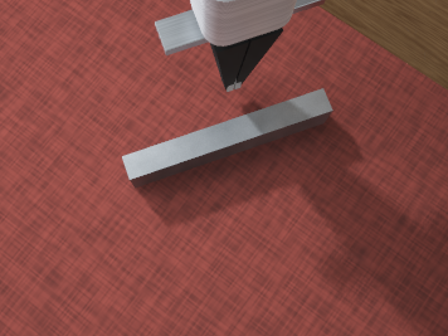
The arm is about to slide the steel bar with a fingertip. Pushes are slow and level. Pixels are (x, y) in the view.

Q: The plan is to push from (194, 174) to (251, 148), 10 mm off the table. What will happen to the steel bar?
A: It slides along with almost no turn.
